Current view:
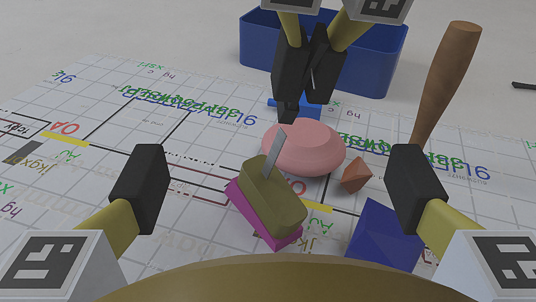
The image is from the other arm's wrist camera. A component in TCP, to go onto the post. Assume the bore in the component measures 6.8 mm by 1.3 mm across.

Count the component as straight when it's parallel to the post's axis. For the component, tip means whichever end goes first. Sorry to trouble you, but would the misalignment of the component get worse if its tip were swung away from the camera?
Yes
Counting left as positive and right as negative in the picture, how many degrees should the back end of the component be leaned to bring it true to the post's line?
3°
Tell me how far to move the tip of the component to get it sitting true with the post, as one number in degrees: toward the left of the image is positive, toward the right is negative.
-3°
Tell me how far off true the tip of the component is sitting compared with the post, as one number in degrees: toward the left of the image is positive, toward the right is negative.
3°
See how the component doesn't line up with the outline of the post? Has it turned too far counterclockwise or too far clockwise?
clockwise
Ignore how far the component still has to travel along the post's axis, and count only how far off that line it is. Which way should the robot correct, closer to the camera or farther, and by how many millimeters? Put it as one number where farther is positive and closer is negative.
+7.1 mm
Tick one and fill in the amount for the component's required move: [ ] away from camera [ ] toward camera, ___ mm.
Away from camera, 7.1 mm
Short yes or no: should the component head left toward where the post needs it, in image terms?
No
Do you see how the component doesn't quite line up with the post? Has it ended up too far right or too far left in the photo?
It's ended up too far left.
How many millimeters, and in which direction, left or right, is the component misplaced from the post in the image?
2.8 mm, left
